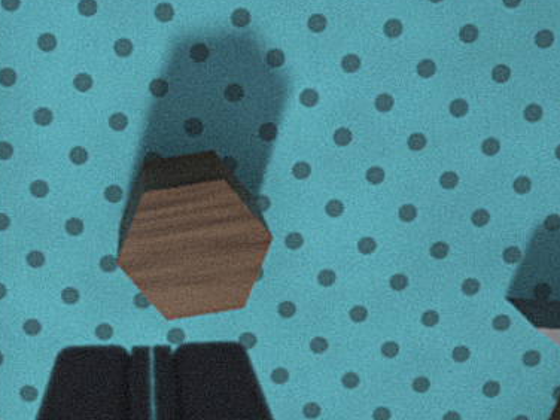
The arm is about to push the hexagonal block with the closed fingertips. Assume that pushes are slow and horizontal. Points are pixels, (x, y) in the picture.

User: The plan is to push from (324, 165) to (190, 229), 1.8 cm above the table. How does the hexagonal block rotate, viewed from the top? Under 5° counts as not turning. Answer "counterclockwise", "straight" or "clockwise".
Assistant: straight

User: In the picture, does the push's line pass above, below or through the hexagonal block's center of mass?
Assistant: Through it

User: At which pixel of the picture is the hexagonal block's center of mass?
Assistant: (191, 230)
